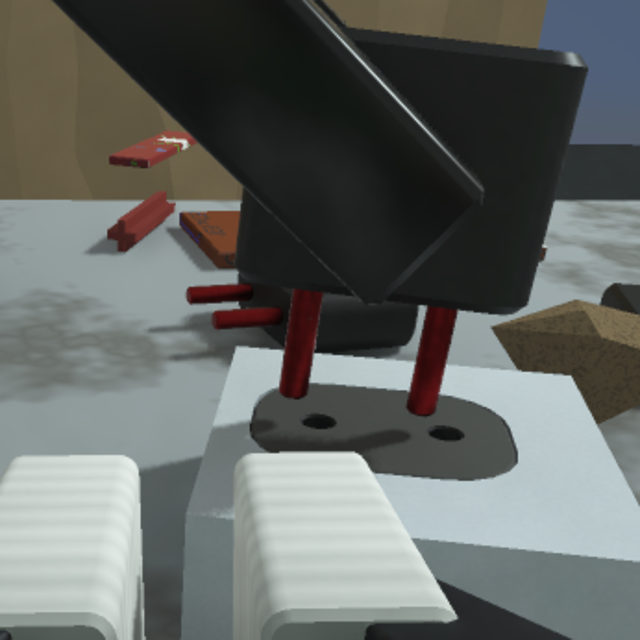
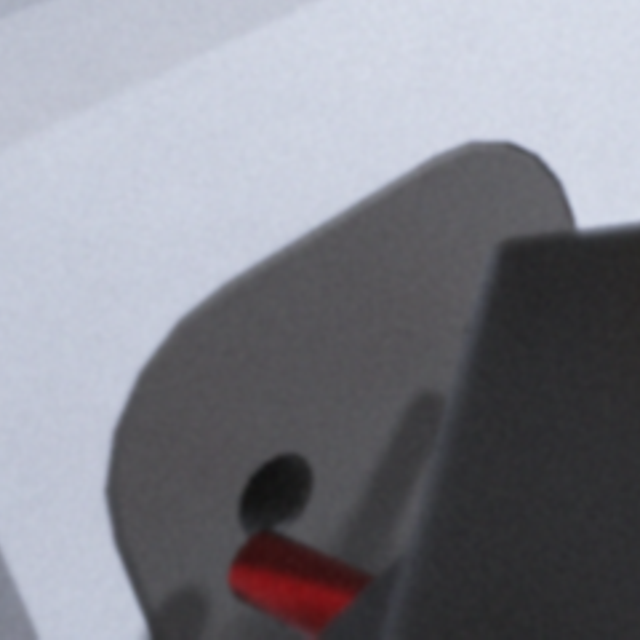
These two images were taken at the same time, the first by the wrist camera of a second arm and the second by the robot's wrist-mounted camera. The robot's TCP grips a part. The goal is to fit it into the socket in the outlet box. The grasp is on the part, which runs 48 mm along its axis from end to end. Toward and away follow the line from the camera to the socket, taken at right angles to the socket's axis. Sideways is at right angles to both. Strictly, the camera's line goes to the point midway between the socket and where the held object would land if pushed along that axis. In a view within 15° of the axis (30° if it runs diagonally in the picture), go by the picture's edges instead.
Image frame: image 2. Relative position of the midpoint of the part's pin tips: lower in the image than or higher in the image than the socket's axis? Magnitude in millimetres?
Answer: 3.6 mm lower
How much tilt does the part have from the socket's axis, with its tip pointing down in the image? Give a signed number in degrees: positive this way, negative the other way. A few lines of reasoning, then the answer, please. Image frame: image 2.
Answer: Tip at (373, 465)
10 mm back along its center line: (476, 505)
If it were straight, that would be at (474, 521)
The difference has a component of 15.9 px up in the image
At about 17.63 px/mm, that's 15.9 / 17.63 = 0.9 mm
Its back end leans asin(0.9 / 10) = 5° that way, so its tip points down in the image
=> 5
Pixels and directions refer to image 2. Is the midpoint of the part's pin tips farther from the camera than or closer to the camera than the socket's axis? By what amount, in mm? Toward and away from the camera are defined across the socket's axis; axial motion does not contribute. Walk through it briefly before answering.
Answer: Image 2: tip at (373, 465), socket at (391, 410)
Image 1: tip at (355, 404), socket at (381, 427)
Let g be the gap along the axis, d the offset away from image 2's camera, and s the offset downward in image 2
s ≈ 3.6 mm
In image 2 it looks 0.7 mm out along the axis: 0.7 g + 0.71 d - 0.02 s = 0.7
In image 1 it looks 2.9 mm out along the axis: 0.92 g - 0.31 d - 0.25 s = 2.9
Solving: g = 3.4 mm, d = -2.2 mm
=> 2.2 mm closer
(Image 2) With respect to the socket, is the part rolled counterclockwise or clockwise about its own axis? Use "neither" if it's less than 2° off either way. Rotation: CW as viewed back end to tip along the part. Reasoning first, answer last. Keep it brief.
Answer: Across its tip, its midline runs from (227, 587) to (496, 363)
Matched to the socket, that would run from (226, 586) to (496, 364)
So it's rolled about 1° counterclockwise
=> neither
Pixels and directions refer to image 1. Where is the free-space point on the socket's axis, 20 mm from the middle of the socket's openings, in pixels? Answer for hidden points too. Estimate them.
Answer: (402, 295)
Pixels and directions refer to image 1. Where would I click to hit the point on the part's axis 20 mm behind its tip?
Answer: (381, 266)
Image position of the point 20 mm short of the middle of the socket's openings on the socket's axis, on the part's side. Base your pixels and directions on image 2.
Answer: (599, 516)
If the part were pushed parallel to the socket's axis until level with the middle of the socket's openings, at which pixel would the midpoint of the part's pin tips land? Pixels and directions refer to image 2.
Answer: (342, 448)
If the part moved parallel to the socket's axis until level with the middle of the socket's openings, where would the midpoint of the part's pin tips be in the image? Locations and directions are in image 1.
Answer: (353, 424)
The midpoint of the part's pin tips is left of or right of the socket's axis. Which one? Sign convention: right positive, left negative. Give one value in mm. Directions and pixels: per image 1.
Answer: -4.2
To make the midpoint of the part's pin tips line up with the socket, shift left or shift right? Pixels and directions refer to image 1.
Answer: right
